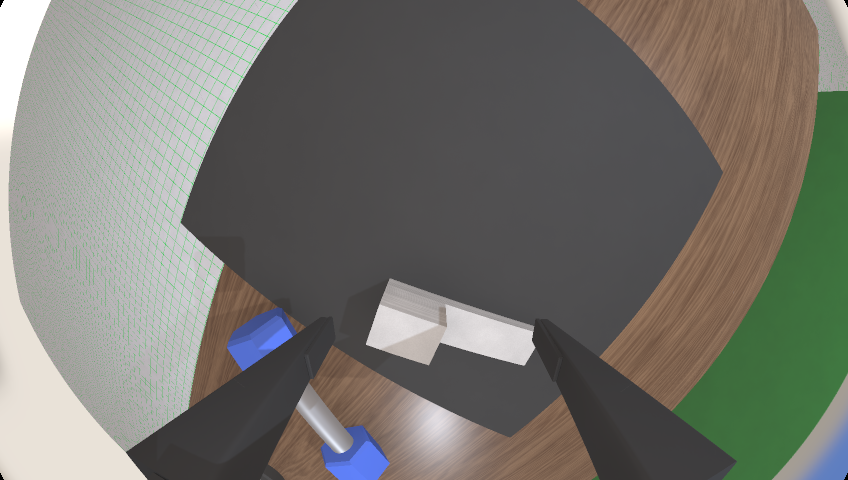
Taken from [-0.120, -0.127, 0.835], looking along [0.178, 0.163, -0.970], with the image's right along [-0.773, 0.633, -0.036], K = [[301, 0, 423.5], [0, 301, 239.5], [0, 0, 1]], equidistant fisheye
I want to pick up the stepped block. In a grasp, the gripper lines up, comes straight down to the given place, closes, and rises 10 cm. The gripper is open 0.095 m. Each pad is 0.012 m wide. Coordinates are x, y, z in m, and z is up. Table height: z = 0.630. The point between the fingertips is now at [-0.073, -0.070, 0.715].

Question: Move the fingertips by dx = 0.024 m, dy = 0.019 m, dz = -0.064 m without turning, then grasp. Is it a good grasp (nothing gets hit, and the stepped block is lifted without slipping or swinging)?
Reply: Yes

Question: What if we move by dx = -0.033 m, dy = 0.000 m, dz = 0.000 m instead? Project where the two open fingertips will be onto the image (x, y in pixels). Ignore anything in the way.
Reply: [384, 289] and [588, 287]

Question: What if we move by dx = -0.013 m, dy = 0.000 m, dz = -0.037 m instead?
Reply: [368, 284] and [533, 284]
